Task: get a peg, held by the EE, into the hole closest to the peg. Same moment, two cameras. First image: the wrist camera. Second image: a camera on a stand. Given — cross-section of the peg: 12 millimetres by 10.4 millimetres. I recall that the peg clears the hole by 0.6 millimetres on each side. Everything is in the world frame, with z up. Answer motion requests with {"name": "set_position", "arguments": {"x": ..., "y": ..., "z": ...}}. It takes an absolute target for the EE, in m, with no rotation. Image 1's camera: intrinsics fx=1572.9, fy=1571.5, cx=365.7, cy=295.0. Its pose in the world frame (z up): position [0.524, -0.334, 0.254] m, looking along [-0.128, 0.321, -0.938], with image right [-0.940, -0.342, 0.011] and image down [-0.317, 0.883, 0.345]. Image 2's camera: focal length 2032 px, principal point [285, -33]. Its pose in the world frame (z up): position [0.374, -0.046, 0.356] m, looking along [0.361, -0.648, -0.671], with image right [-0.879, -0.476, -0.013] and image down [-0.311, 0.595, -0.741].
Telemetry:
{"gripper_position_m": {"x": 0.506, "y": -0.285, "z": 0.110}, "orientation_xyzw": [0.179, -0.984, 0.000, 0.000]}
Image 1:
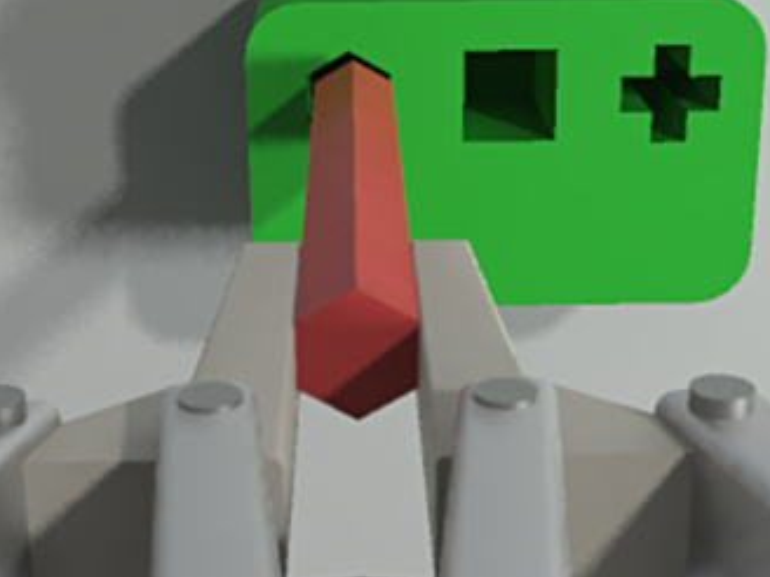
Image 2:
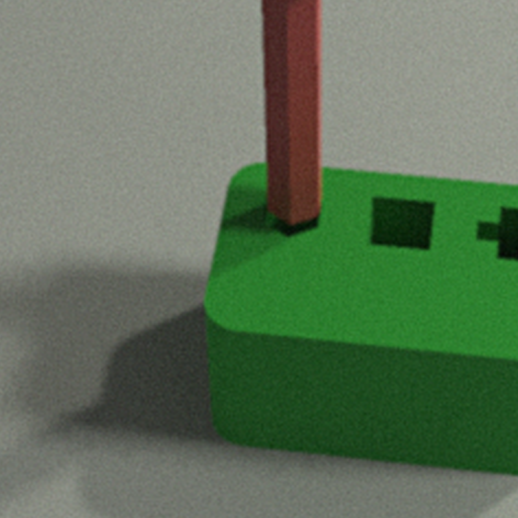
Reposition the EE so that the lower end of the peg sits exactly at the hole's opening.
{"name": "set_position", "arguments": {"x": 0.507, "y": -0.285, "z": 0.107}}
